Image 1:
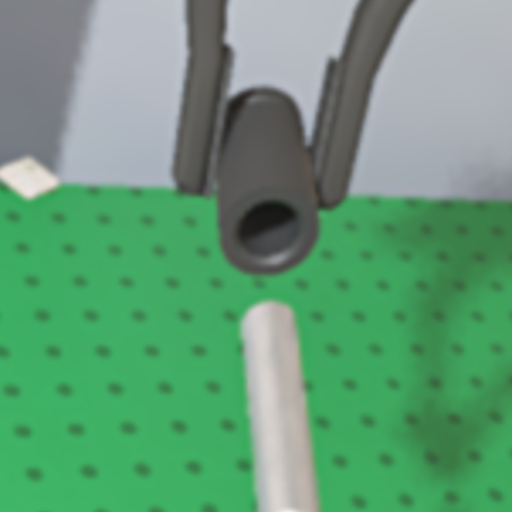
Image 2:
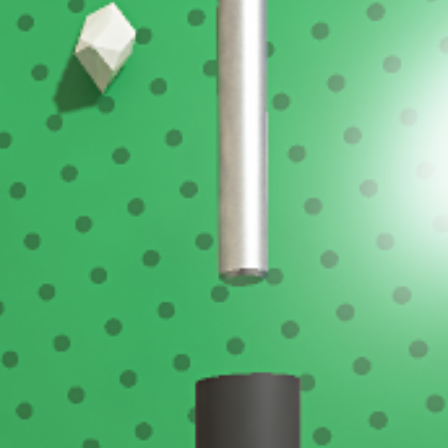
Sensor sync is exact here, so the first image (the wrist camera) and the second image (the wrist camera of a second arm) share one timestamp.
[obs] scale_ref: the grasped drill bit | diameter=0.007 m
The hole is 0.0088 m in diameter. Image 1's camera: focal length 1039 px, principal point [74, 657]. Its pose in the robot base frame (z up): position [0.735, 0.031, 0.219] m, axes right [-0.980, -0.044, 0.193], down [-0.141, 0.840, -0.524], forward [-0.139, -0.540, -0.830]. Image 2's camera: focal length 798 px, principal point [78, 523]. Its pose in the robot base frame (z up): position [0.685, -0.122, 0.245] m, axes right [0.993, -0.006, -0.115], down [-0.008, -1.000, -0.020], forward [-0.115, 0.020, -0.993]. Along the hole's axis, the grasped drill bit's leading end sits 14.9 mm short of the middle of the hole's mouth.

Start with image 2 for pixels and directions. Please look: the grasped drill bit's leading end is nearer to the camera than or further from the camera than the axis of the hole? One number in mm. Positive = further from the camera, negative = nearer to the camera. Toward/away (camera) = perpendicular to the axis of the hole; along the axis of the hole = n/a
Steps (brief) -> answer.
Image 2: leading end at [243, 280], hole at [246, 381]
Image 1: leading end at [268, 321], hole at [269, 233]
Let g be the gap along the axis, d the offset away from image 2's camera, and s the offset to the right in image 2
s ≈ -0.4 mm
In image 2 it looks 14.2 mm out along the axis: 0.99 g - 0.15 d = 14.2
In image 1 it looks 11.0 mm out along the axis: 0.55 g + 0.71 d - 0.43 s = 11.0
Solving: g = 14.9 mm, d = 3.7 mm
Answer: 3.7
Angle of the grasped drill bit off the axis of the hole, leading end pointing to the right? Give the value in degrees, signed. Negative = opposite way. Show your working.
Leading end at [243, 280]
30 mm back along its center line: [241, 67]
If it were straight, that would be at [241, 67]
The difference has a component of 0.0 px to the right
At about 7.27 px/mm, that's 0.0 / 7.27 = 0.0 mm
Its back end leans asin(0.0 / 30) = 0° that way
Answer: 0
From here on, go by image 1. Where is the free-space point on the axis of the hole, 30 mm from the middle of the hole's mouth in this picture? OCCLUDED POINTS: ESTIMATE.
[286, 373]
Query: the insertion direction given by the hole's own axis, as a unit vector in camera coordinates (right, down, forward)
[0.04, -0.82, 0.57]
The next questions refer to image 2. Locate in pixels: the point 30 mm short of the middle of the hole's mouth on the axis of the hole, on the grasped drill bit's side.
[245, 162]
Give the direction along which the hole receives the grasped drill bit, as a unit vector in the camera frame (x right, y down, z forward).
[0.01, 1.00, 0.02]
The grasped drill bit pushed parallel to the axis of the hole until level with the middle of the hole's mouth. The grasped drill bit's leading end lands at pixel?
[243, 385]
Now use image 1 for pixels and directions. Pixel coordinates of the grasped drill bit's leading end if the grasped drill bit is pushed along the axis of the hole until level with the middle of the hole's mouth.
[260, 255]
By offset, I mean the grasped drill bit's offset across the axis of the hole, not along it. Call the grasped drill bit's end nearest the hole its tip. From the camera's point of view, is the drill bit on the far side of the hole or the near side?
The far side
